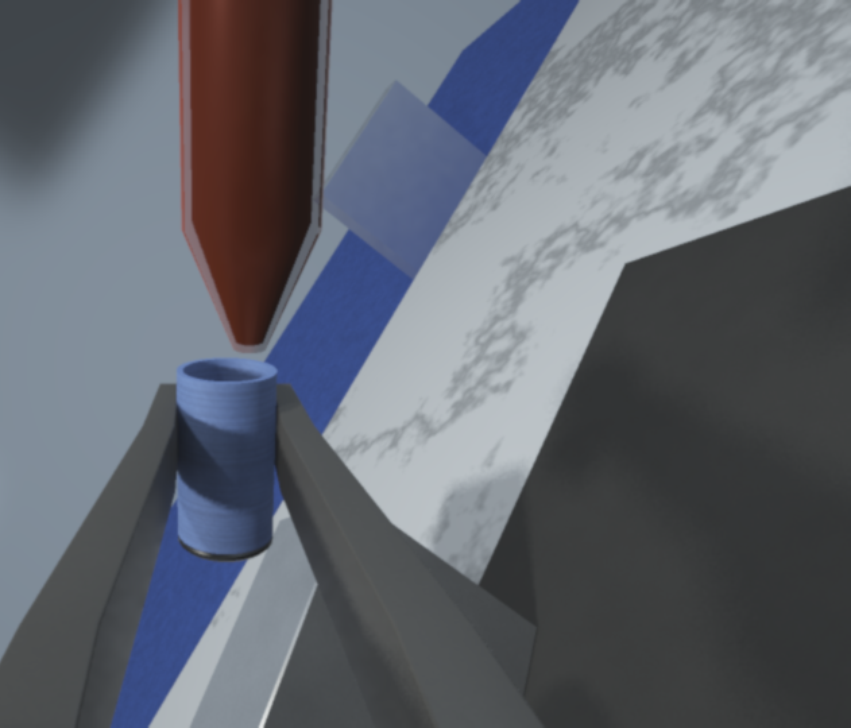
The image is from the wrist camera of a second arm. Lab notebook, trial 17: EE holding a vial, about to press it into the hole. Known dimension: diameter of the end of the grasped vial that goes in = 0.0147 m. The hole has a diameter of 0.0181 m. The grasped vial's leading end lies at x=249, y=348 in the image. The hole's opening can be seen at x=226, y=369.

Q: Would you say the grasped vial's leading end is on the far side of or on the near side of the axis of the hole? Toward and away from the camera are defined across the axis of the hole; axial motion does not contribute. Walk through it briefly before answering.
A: Tip at x=249, y=348, hole at x=226, y=369
Gap along the axis ≈ 20.4 mm
Pushed straight in, it lands at x=246, y=515
Its miss has a component of 134.9 px to the near side
Scale that way ≈ 2.01 px/mm
Offset = 134.9 / 2.01 = 67.1 mm
Answer: near side
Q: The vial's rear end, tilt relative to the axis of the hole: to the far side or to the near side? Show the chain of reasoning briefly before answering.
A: If it were straight, the vial would be seen about 77° from end-on
It's seen about 72° from end-on
Its rear end leans 77 - 72 = 5° to the near side, so its tip points to the far side
Answer: near side
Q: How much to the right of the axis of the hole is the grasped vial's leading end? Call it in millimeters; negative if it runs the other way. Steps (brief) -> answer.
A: Tip at x=249, y=348, hole at x=226, y=369
Gap along the axis ≈ 20.4 mm
Pushed straight in, it lands at x=246, y=515
Its miss has a component of 20.1 px right
Scale that way ≈ 6.17 px/mm
Offset = 20.1 / 6.17 = 3.3 mm
Answer: 3.3
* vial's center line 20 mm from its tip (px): x=252, y=163
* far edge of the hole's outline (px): x=227, y=359
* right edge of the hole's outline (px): x=270, y=370
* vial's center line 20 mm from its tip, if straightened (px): x=252, y=162
